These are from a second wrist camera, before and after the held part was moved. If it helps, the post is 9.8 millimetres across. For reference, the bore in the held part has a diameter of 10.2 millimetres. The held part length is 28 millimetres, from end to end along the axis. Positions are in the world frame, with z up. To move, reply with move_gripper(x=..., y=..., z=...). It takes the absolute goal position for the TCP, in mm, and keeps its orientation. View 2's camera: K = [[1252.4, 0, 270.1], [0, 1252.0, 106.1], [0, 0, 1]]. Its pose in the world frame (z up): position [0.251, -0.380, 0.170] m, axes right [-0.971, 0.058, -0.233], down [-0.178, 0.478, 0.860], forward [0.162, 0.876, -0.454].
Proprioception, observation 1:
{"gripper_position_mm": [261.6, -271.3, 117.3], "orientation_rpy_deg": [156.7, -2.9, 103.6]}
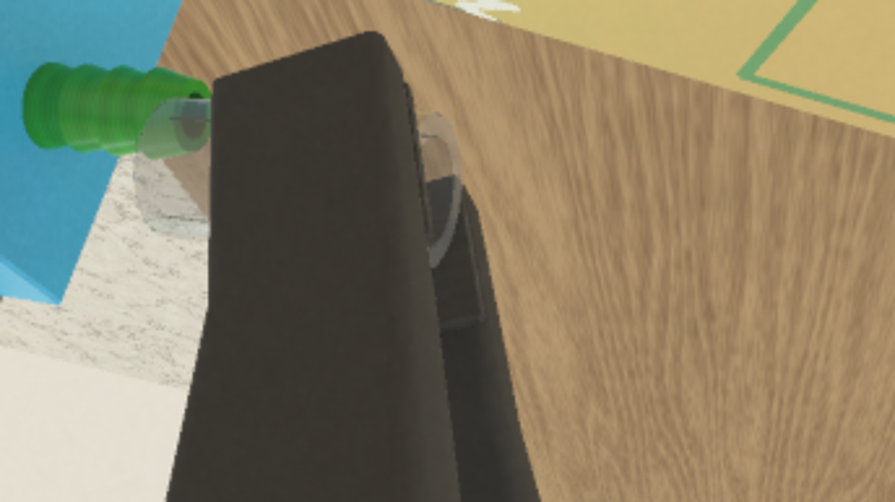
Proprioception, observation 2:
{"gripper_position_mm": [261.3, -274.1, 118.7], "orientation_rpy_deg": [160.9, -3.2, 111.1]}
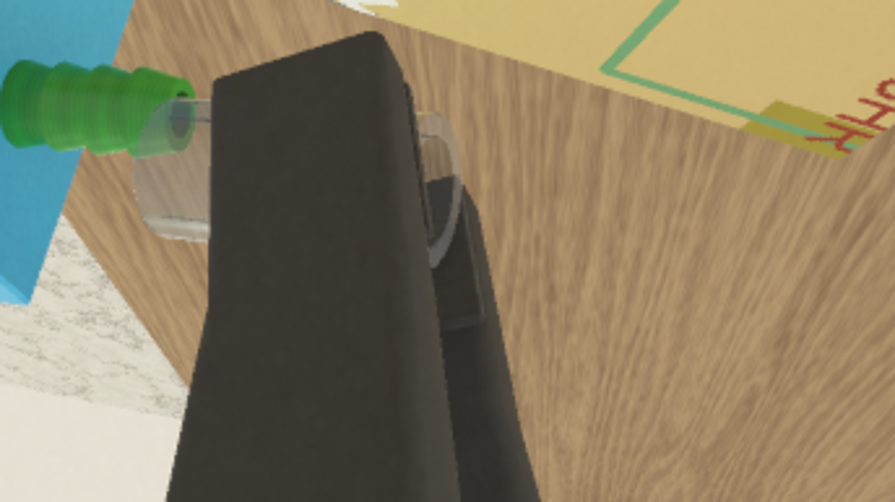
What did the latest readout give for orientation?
[160.9, -3.2, 111.1]
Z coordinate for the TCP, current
118.7 mm
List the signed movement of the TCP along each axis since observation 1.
[-0.3, -2.8, 1.4]
